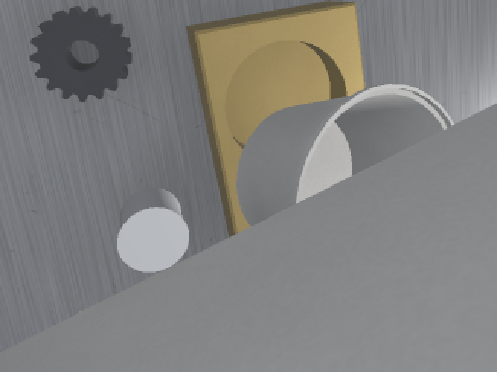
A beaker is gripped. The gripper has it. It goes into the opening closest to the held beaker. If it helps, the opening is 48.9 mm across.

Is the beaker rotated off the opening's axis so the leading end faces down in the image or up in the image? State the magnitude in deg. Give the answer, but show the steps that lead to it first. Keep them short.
Leading end at [298, 175]
10 mm back along its center line: [317, 180]
If it were straight, that would be at [309, 186]
The difference has a component of 4.5 px up in the image
At about 3.03 px/mm, that's 4.5 / 3.03 = 1.5 mm
Its back end leans asin(1.5 / 10) = 9° that way, so its leading end points down in the image
Final answer: Down, 9°

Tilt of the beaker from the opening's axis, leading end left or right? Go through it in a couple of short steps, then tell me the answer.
Leading end at [298, 175]
10 mm back along its center line: [317, 180]
If it were straight, that would be at [309, 186]
The difference has a component of 8.2 px right
At about 3.05 px/mm, that's 8.2 / 3.05 = 2.7 mm
Its back end leans asin(2.7 / 10) = 16° that way, so its leading end points left
Final answer: Left

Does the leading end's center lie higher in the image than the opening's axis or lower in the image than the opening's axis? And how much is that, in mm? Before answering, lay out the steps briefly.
Leading end at [298, 175], opening at [288, 104]
Gap along the axis ≈ 31.1 mm
Pushed straight in, it lands at [272, 146]
Its miss has a component of 41.4 px down in the image
Scale that way ≈ 2.51 px/mm
Offset = 41.4 / 2.51 = 16.5 mm
Final answer: Lower, 16.5 mm
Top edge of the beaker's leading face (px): [293, 105]
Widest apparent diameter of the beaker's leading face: 141 px
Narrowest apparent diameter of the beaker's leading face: 113 px
